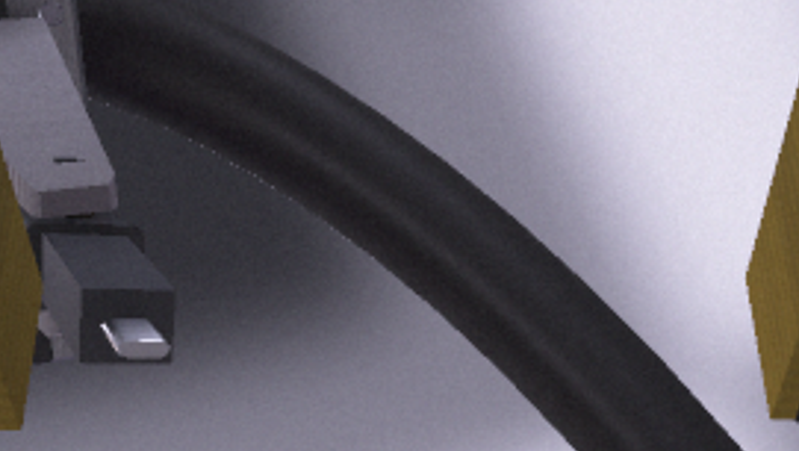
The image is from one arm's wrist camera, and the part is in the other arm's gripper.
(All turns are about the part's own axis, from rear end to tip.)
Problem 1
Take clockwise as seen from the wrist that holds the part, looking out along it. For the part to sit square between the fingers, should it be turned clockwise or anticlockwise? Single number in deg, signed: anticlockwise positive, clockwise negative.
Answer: -9

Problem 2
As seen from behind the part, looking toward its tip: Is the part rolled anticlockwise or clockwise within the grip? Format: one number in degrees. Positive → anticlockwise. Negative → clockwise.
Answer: +9
